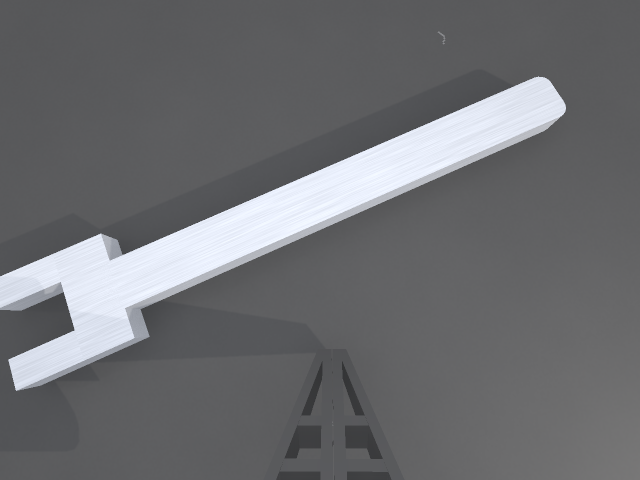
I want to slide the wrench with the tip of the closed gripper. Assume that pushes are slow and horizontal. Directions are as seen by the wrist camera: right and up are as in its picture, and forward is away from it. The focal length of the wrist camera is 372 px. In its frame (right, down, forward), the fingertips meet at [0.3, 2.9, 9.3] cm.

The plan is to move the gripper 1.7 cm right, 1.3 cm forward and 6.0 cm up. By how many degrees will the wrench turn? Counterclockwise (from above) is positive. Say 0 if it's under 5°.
13
